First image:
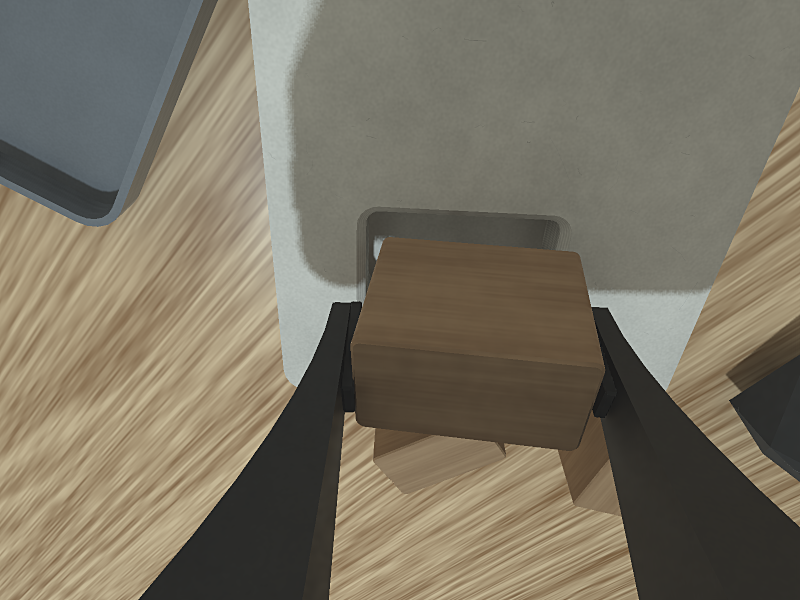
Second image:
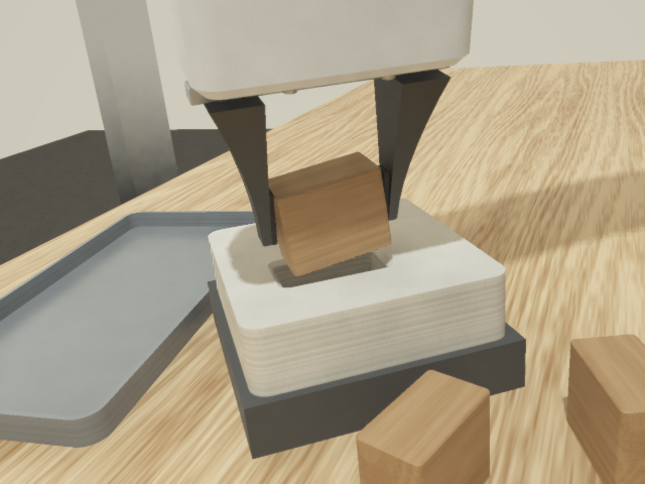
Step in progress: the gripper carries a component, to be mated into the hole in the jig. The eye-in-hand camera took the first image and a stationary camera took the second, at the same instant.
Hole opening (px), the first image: (459, 268)
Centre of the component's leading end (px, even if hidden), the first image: (475, 286)
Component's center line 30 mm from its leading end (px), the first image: (470, 383)
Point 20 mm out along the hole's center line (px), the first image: (467, 318)
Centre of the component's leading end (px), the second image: (335, 249)
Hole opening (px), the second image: (329, 264)
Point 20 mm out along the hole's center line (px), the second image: (324, 218)
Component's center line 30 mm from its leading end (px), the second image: (322, 183)
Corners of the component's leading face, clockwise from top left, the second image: (281, 253), (371, 224), (392, 244), (296, 277)
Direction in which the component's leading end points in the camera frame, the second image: [0.19, 0.86, 0.47]
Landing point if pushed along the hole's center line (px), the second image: (337, 263)
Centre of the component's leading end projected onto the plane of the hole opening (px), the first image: (472, 272)
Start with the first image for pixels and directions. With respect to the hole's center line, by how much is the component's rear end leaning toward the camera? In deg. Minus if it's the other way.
-3
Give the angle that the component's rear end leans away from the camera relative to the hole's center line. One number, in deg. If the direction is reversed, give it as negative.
3
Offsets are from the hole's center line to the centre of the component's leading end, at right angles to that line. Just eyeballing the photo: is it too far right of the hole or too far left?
It's too far right.
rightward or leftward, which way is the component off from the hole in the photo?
rightward
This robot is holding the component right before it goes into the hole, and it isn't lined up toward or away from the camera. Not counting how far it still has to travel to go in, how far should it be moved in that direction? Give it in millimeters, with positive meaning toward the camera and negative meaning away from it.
+2 mm
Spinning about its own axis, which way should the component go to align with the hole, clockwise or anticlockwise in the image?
It should go clockwise.
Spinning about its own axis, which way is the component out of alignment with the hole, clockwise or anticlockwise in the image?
It's out anticlockwise.
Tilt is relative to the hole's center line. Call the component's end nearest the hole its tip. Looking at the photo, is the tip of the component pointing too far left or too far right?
It's pointing too far right.
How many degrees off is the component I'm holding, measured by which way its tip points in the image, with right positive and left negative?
8°
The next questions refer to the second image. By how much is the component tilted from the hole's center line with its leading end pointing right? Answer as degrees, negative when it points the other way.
5
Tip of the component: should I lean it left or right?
Left.
